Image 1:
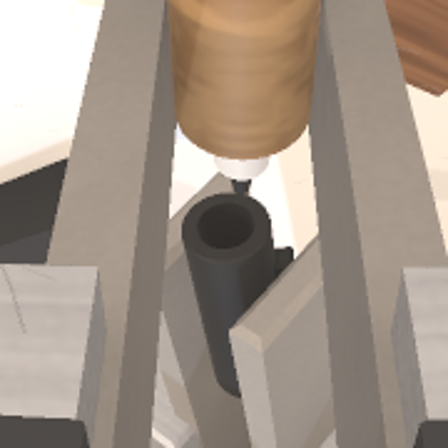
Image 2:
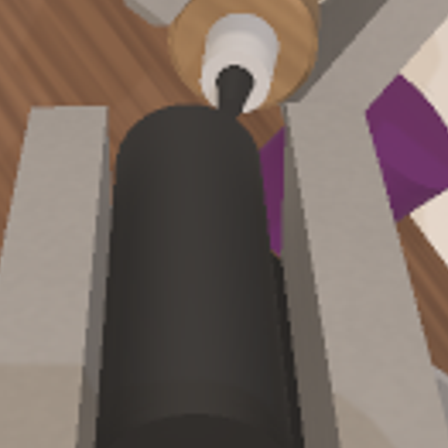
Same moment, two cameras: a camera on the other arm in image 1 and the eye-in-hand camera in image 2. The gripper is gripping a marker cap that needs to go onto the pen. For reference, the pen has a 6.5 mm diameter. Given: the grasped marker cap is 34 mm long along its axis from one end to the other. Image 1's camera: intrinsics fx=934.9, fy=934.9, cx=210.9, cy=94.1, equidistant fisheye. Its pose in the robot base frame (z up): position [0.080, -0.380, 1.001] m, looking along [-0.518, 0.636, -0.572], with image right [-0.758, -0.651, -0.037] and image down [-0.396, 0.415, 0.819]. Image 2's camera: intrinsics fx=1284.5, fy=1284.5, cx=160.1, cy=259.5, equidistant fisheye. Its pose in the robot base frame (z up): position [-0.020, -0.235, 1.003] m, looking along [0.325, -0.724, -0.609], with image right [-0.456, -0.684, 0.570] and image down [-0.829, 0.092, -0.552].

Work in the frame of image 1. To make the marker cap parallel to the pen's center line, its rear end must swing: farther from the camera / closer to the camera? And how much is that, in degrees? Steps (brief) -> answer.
Leading end at [225, 225]
10 mm back along its center line: [234, 274]
If it were straight, that would be at [225, 269]
The difference has a component of 4.6 px closer to the camera
At about 6.71 px/mm, that's 4.6 / 6.71 = 0.7 mm
Its rear end leans asin(0.7 / 10) = 4° that way, so its leading end points farther from the camera
=> farther, 4 degrees
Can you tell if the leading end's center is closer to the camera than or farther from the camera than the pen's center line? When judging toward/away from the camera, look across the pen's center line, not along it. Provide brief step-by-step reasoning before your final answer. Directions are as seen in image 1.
Image 1: leading end at [225, 225], pen at [241, 186]
Image 2: leading end at [188, 166], pen at [229, 109]
Let g be the gap along the axis, d the offset away from image 1's camera, and s the offset to the right in image 1
s ≈ -1.7 mm
In image 1 it looks 4.6 mm out along the axis: 0.6 g - 0.8 d - 0.01 s = 4.6
In image 2 it looks 4.8 mm out along the axis: 0.45 g + 0.78 d + 0.44 s = 4.8
Solving: g = 9.7 mm, d = 1.5 mm
=> farther
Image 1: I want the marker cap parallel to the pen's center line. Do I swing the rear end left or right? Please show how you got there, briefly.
Leading end at [225, 225]
10 mm back along its center line: [234, 274]
If it were straight, that would be at [225, 269]
The difference has a component of 8.4 px right
At about 7.91 px/mm, that's 8.4 / 7.91 = 1.1 mm
Its rear end leans asin(1.1 / 10) = 6° that way, so its leading end points left
=> left
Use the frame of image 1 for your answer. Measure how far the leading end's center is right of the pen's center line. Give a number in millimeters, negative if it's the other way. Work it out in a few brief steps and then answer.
Leading end at [225, 225], pen at [241, 186]
Gap along the axis ≈ 9.7 mm
Pushed straight on, it lands at [225, 176]
Its miss has a component of 15.8 px left
Scale that way ≈ 9.14 px/mm
Offset = 15.8 / 9.14 = 1.7 mm
=> -1.7
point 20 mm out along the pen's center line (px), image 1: [239, 281]
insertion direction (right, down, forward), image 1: [-0.01, -0.67, -0.74]
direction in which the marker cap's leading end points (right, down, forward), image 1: [-0.12, -0.72, -0.69]
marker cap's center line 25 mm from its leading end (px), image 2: [192, 381]
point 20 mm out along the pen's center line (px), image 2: [204, 242]
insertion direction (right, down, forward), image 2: [0.13, -0.55, 0.83]
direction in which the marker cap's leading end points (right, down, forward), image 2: [0.01, -0.56, 0.83]
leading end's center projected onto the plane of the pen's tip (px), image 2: [201, 108]
